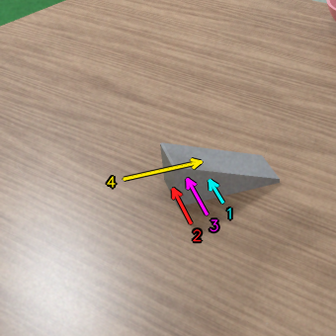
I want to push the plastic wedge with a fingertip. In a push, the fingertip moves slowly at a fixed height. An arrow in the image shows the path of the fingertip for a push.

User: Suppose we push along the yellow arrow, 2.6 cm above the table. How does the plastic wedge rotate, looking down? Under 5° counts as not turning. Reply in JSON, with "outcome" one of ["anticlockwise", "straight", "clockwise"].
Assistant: {"outcome": "anticlockwise"}
